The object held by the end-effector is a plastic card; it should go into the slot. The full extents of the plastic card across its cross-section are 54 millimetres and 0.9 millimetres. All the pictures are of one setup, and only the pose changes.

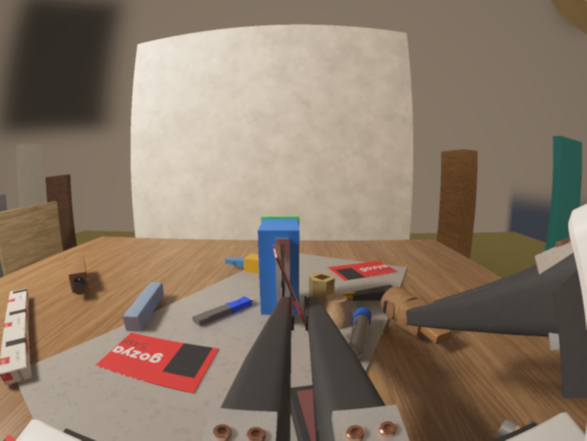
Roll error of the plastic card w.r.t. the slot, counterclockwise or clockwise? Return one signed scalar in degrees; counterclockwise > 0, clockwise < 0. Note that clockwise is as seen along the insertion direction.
+22

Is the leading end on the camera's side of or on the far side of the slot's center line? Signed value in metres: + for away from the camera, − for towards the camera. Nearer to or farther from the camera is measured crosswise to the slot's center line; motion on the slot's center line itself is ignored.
-0.0059

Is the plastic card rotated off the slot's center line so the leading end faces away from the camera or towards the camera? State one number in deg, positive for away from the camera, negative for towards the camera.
+11

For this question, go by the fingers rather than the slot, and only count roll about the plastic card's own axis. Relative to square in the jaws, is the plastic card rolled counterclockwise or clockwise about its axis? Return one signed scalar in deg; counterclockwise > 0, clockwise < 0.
+23

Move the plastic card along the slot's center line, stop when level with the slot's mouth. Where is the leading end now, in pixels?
[287, 270]

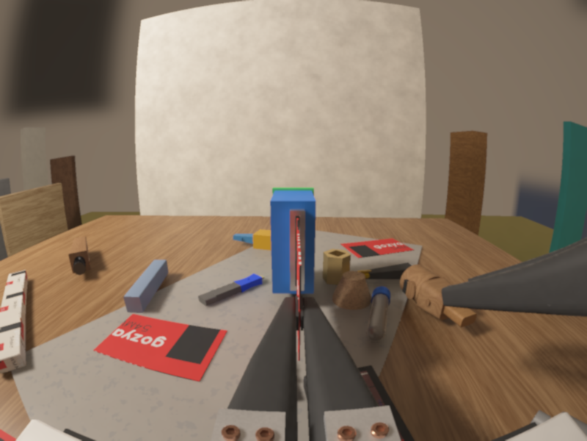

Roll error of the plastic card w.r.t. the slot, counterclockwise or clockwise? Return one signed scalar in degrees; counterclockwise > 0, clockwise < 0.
0

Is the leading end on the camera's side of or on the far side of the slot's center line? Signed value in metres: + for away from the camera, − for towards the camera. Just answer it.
0.0000

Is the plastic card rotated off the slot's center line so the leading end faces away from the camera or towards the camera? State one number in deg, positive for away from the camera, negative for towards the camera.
0

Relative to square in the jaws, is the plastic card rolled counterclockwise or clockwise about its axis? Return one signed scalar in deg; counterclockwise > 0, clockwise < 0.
0

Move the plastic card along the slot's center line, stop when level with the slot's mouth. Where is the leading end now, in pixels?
[297, 252]

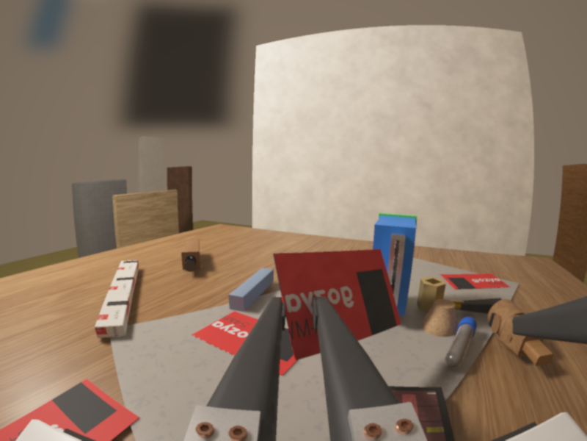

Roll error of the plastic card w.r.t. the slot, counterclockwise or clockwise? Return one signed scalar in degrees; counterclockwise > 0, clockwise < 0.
+30

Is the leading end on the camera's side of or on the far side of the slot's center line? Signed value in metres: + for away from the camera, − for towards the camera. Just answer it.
-0.0034

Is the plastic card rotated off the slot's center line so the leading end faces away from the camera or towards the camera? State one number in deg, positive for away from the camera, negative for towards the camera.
+5

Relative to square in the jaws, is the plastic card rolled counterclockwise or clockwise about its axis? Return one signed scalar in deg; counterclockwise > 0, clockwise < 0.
+21

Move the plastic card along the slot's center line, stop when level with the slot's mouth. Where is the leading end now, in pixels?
[394, 270]

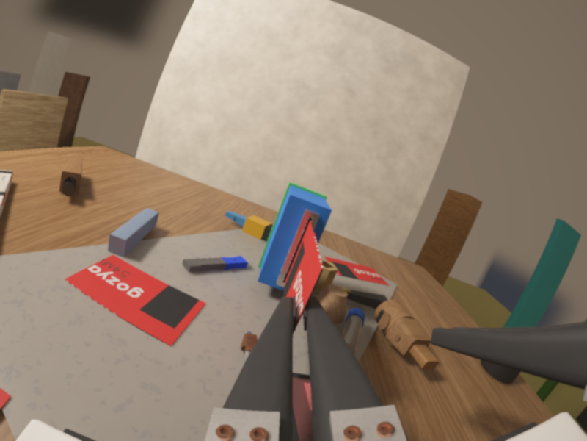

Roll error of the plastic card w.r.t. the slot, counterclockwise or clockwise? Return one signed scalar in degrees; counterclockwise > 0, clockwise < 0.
0

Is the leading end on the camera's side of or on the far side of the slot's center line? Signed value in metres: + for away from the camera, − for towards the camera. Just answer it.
-0.0002

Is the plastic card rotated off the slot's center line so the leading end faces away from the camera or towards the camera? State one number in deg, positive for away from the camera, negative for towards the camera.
0

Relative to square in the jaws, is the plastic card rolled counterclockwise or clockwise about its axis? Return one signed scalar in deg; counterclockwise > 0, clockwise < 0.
-21

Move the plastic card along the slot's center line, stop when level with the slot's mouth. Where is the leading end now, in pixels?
[297, 251]
